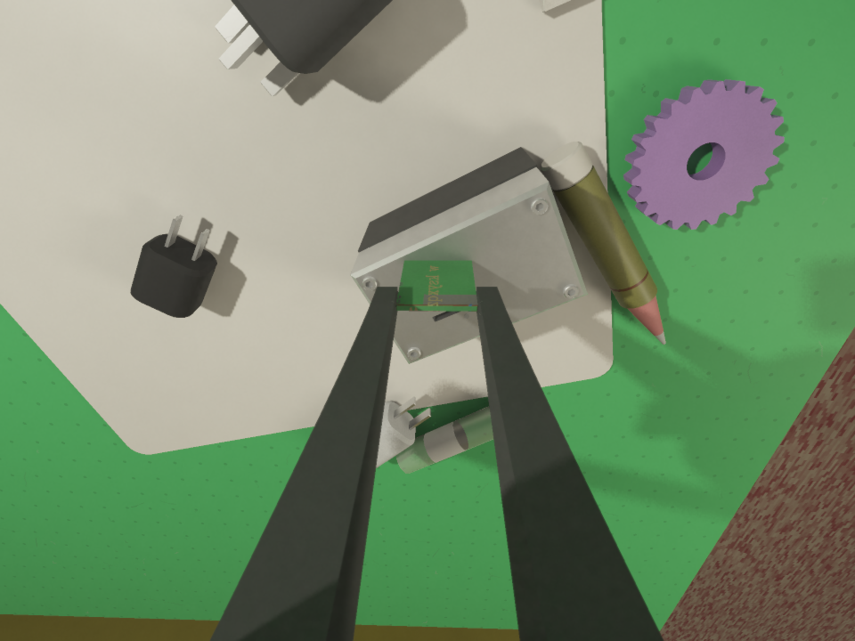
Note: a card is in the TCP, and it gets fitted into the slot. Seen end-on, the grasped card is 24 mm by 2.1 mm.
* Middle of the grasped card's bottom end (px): [437, 262]
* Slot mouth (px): [462, 307]
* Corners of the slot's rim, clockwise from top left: [432, 317], [490, 292], [493, 298], [434, 322]
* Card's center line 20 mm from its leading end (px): [437, 289]
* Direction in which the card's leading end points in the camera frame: [0.03, -0.53, 0.85]
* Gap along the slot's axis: 0.03 cm
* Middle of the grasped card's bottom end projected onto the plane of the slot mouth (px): [437, 262]
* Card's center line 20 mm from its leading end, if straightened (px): [437, 289]

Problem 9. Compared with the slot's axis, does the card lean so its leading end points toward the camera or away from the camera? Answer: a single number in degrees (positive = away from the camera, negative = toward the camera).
0.0

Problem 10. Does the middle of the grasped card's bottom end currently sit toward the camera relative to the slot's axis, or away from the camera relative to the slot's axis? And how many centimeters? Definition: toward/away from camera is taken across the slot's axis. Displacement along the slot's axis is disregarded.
1.92 cm toward

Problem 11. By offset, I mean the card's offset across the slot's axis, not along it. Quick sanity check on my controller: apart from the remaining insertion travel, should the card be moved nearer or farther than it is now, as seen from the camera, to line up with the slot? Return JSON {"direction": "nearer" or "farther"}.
{"direction": "farther"}

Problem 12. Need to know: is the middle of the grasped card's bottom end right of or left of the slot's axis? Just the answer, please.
Left

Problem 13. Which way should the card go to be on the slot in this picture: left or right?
right

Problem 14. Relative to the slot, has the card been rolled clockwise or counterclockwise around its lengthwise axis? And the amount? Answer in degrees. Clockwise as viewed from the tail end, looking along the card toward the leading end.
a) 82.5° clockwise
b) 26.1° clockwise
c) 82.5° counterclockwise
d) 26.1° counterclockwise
b
